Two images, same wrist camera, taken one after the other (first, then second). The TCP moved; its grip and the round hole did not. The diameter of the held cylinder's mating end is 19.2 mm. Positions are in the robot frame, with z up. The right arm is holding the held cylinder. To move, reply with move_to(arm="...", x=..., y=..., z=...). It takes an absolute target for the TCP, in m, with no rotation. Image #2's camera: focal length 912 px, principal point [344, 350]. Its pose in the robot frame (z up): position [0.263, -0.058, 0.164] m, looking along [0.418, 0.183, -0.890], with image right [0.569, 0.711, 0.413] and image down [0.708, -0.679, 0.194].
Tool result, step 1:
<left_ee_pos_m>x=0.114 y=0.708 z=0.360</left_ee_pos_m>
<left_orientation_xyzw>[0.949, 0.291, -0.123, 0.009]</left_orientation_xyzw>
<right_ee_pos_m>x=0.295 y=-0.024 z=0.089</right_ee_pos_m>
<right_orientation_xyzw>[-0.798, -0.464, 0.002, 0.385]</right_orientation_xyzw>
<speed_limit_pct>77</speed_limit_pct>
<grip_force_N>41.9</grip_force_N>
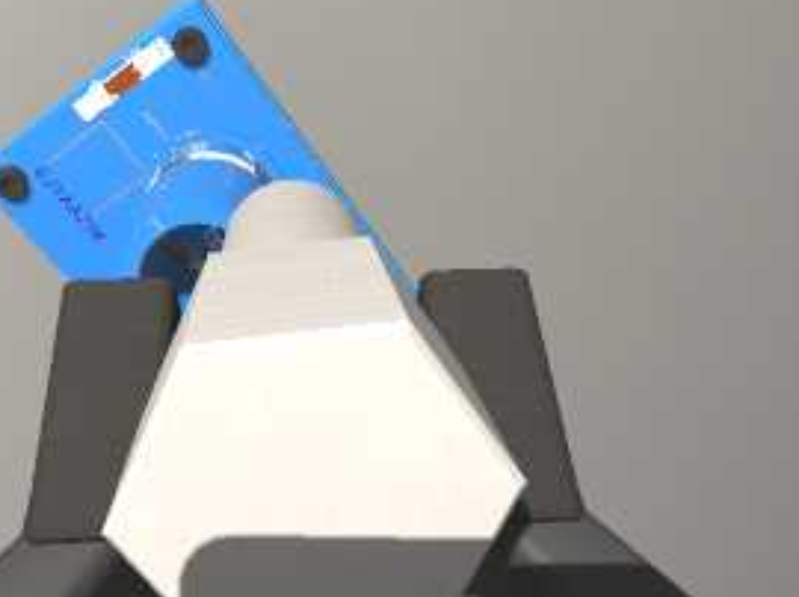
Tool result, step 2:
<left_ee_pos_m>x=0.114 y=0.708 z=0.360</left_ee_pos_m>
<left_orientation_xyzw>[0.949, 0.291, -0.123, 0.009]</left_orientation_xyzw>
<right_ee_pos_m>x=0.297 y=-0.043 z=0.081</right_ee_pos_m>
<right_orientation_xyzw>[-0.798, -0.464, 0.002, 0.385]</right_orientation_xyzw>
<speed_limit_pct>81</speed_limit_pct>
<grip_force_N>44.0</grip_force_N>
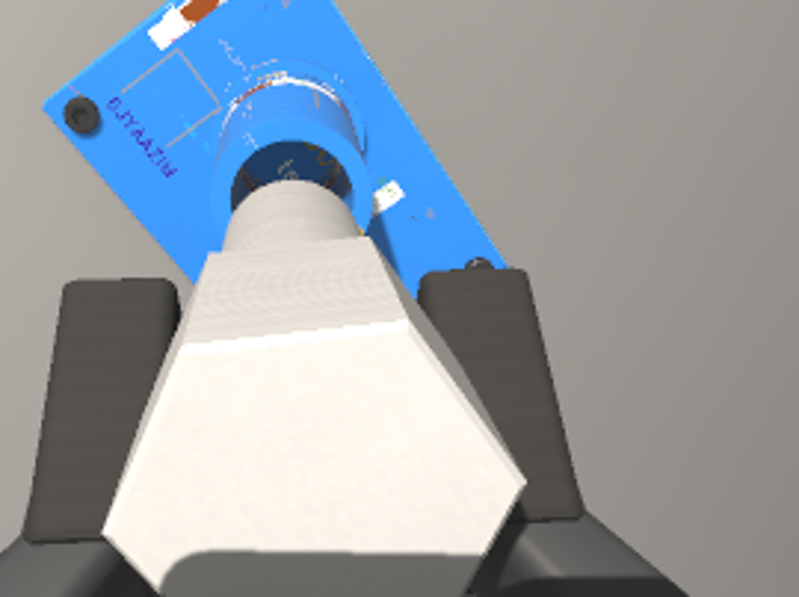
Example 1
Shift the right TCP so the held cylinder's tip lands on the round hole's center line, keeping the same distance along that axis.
move_to(arm="right", x=0.297, y=-0.043, z=0.081)

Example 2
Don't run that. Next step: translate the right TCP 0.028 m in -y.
move_to(arm="right", x=0.297, y=-0.071, z=0.081)

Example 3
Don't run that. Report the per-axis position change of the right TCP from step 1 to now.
x=0.002 y=-0.019 z=-0.008
